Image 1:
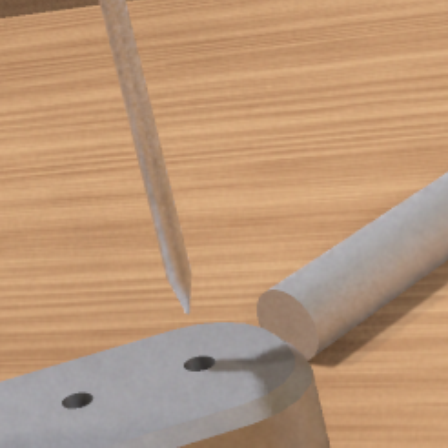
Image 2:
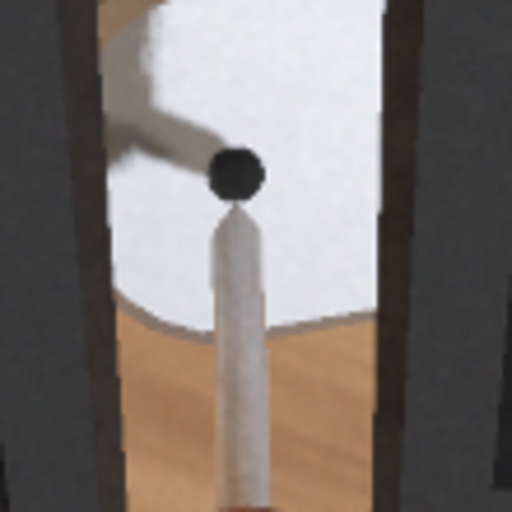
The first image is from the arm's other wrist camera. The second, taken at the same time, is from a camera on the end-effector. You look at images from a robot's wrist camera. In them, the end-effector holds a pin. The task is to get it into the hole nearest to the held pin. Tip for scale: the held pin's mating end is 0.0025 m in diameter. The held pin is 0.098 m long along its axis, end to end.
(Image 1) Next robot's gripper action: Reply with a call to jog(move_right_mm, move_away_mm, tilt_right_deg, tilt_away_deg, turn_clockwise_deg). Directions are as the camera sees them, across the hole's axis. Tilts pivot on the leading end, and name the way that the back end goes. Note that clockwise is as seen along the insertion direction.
jog(0.0, 0.4, 0, -1, 0)
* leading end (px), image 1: [188, 313]
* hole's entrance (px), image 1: [199, 363]
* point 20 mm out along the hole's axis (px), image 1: [151, 159]
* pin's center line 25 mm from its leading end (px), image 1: [125, 55]
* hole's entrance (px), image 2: [235, 174]
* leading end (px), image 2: [236, 207]
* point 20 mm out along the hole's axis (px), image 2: [238, 343]
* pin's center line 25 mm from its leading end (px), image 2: [242, 442]
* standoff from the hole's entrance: 5.1 mm
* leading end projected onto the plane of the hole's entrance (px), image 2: [235, 167]
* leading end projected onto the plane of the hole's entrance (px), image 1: [200, 365]
